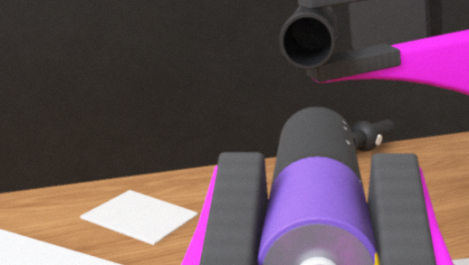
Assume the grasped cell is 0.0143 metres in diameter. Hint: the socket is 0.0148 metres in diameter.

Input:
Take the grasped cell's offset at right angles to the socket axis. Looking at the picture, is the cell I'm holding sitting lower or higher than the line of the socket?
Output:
lower
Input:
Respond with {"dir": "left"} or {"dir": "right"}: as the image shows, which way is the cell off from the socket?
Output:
{"dir": "right"}
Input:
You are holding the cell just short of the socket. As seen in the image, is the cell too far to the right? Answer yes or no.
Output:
Yes
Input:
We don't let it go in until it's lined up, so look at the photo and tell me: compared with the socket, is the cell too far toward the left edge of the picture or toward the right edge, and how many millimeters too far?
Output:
Toward the right edge, 6.9 mm
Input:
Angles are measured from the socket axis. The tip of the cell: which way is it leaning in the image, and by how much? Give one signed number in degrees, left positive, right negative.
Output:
4°
